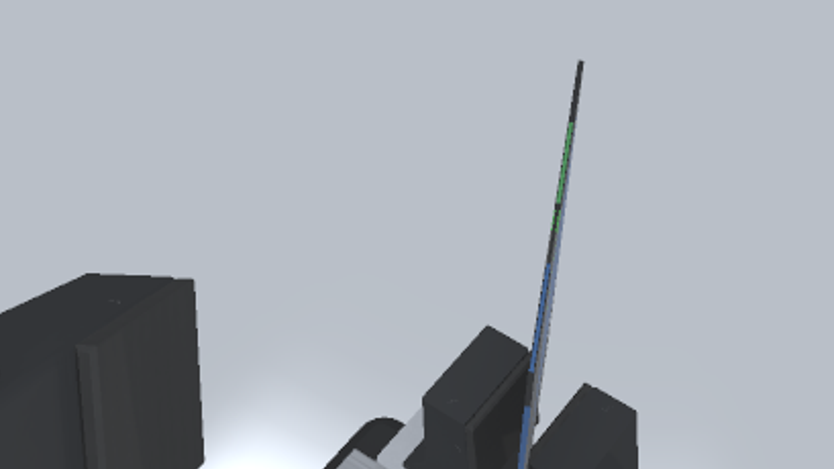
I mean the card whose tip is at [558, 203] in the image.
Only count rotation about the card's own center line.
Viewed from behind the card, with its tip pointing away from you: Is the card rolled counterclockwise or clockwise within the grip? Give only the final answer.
clockwise
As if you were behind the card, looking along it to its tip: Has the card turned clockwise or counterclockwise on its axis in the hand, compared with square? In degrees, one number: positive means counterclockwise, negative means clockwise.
-27.6
